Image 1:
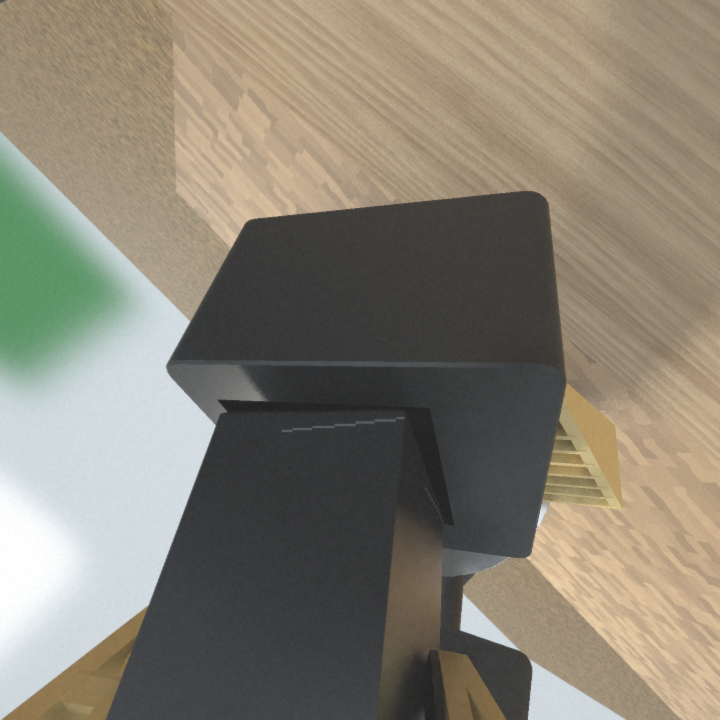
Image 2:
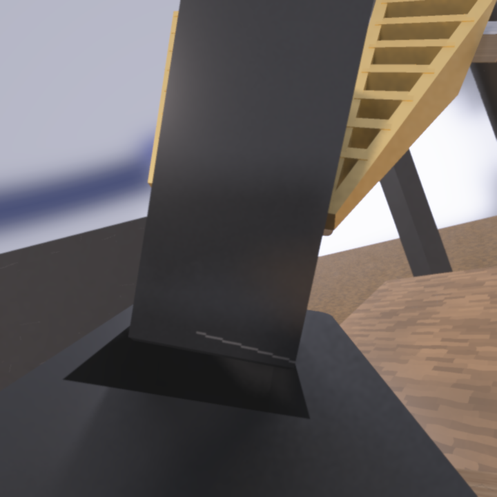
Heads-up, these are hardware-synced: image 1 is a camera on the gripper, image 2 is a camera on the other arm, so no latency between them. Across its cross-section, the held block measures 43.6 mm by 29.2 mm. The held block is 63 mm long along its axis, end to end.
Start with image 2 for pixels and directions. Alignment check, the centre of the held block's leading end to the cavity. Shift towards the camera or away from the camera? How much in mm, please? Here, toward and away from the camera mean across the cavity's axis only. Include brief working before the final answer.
Image 2: leading end at (221, 316), cavity at (211, 335)
Image 1: leading end at (349, 469), cavity at (353, 472)
Let g be the gap along the axis, d the offset away from image 2's camera, and s the offset to the right in image 2
s ≈ 1.8 mm
In image 2 it looks 4.6 mm out along the axis: 0.93 g + 0.36 d - 0.01 s = 4.6
In image 1 it looks -0.2 mm out along the axis: 0.93 g - 0.34 d - 0.15 s = -0.2
Solving: g = 2.5 mm, d = 6.5 mm
=> 6.5 mm towards
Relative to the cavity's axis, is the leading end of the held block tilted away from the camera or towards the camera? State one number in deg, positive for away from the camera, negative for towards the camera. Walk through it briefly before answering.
If it were straight, the held block would be seen about 72° from end-on
It's seen about 71° from end-on
Its tail end leans 72 - 71 = 1° towards the camera, so its leading end points away from the camera
=> 1
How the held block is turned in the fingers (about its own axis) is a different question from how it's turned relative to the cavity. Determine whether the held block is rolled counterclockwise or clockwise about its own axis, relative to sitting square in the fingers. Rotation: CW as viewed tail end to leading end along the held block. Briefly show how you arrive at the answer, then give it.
Across its leading end, its midline runs from (166, 306) to (277, 327)
Square in the fingers, that would run from (174, 301) to (275, 333)
So it's rolled about 21° counterclockwise
=> Counterclockwise
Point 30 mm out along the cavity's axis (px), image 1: (316, 647)
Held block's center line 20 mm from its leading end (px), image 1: (329, 589)
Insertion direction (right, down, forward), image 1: [0.20, -0.79, 0.58]
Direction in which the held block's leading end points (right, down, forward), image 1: [0.15, -0.80, 0.59]
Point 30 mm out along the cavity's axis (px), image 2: (229, 200)
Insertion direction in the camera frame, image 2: [-0.14, 0.99, 0.09]
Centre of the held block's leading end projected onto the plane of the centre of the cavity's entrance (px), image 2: (220, 326)
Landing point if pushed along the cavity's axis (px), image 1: (351, 457)
